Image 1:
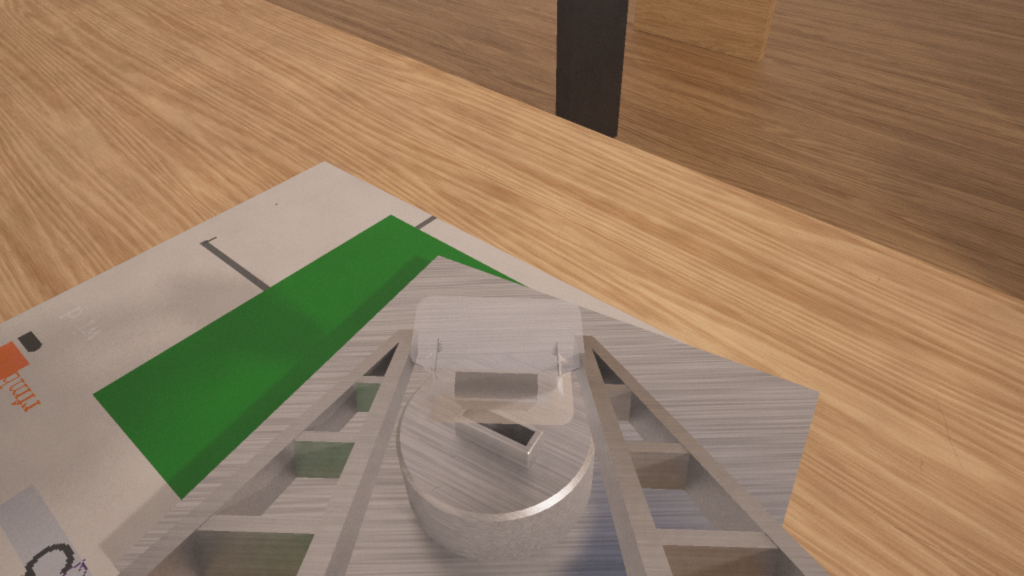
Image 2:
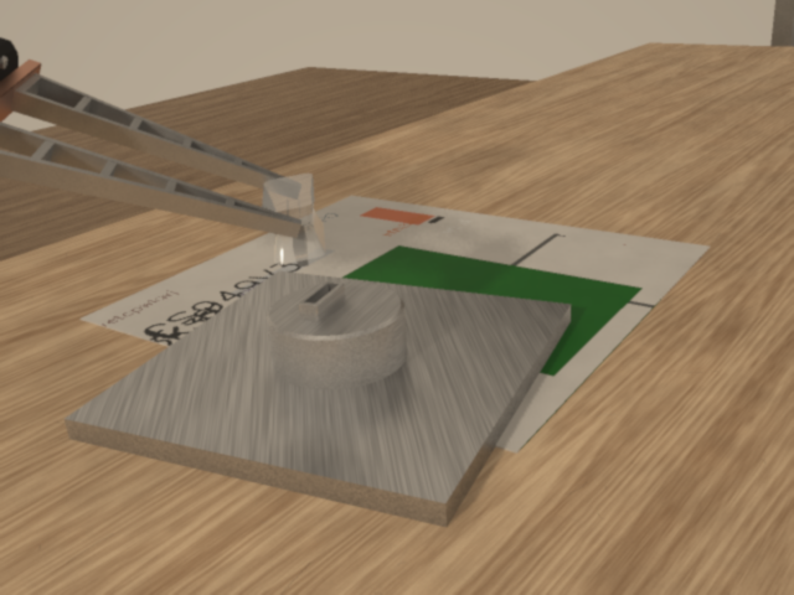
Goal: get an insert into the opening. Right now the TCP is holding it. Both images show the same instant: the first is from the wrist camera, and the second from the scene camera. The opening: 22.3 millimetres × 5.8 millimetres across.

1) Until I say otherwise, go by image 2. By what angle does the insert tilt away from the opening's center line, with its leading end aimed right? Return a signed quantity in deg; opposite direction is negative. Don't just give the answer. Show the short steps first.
Leading end at [303, 258]
30 mm back along its center line: [288, 194]
If it were straight, that would be at [295, 192]
The difference has a component of 7.3 px left
At about 2.37 px/mm, that's 7.3 / 2.37 = 3.1 mm
Its back end leans asin(3.1 / 30) = 6° that way, so its leading end points right
Answer: 6
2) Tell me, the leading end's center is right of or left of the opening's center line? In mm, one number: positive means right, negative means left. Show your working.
Leading end at [303, 258], opening at [321, 292]
Gap along the axis ≈ 17.4 mm
Pushed straight in, it lands at [307, 294]
Its miss has a component of 14.0 px left
Scale that way ≈ 2.24 px/mm
Offset = 14.0 / 2.24 = 6.2 mm
Answer: -6.2
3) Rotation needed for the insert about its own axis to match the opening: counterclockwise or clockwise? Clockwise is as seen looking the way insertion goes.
Clockwise
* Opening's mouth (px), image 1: [498, 423]
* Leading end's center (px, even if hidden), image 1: [495, 403]
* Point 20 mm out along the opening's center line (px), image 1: [494, 379]
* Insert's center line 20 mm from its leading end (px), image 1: [497, 360]
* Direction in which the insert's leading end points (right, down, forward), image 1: [-0.03, 0.69, 0.73]
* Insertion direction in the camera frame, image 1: [0.04, 0.76, 0.65]
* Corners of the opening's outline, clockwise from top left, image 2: [303, 301], [327, 282], [339, 284], [315, 303]
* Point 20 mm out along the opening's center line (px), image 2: [317, 251]
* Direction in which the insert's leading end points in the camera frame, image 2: [0.16, 0.87, 0.47]
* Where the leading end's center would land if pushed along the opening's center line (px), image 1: [498, 441]
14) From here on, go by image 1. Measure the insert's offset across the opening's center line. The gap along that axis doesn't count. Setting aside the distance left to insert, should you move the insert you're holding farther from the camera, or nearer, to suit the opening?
Farther
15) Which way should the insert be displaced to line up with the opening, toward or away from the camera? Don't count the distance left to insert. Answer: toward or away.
away
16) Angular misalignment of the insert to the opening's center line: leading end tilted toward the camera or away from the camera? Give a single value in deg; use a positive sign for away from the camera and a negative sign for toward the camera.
6
